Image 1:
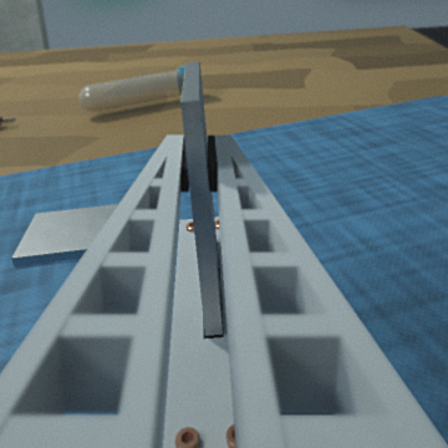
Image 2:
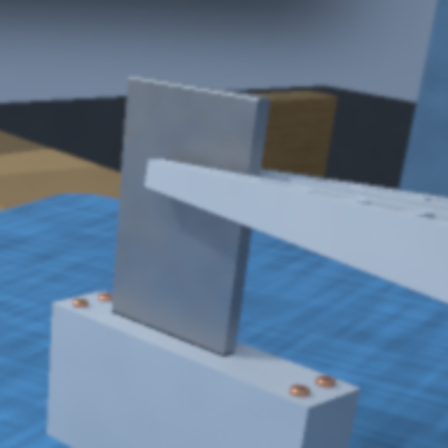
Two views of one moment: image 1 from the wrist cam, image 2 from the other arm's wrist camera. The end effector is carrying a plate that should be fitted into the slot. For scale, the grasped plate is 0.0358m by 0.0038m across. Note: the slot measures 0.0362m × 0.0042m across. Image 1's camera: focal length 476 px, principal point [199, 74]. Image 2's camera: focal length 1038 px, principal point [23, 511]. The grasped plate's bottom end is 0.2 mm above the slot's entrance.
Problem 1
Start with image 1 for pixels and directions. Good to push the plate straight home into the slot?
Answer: Yes. It's lined up and straight, so guide it straight in.
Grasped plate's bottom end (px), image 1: [211, 281]
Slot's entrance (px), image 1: [211, 281]
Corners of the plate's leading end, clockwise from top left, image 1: [203, 241], [216, 240], [222, 335], [205, 336]
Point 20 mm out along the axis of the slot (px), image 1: [204, 209]
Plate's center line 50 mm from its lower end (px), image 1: [192, 87]
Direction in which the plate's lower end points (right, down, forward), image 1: [0.09, 0.97, 0.22]
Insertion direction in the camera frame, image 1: [0.09, 0.97, 0.22]
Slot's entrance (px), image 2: [170, 331]
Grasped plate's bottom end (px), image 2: [170, 330]
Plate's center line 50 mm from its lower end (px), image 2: [194, 98]
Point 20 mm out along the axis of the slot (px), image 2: [179, 244]
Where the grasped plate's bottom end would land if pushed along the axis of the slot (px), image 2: [170, 331]
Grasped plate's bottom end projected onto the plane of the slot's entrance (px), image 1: [211, 281]
